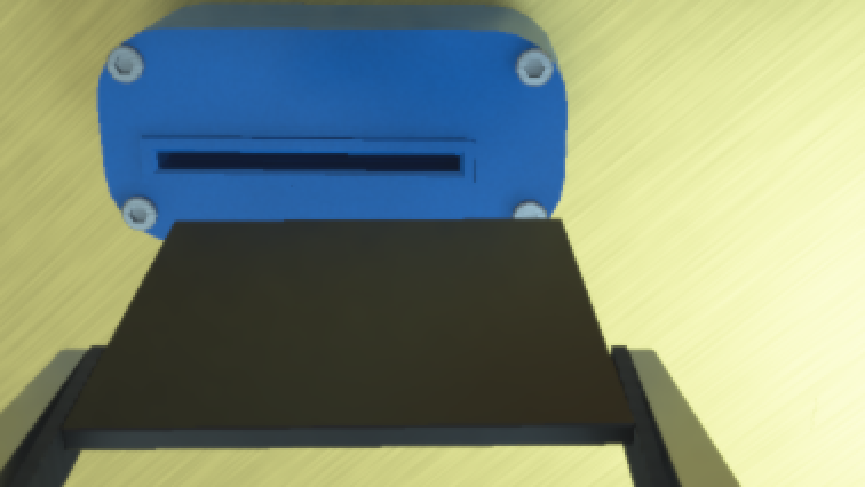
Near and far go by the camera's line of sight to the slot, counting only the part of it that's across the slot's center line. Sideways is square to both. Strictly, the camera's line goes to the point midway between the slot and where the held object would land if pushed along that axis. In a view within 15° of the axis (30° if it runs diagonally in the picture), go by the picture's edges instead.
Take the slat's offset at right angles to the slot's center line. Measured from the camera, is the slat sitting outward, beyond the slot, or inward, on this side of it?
Inward
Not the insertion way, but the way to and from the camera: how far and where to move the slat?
8.8 mm farther from the camera
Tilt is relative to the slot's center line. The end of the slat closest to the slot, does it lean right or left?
It leans left.
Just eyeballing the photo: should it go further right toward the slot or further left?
It should go further left.
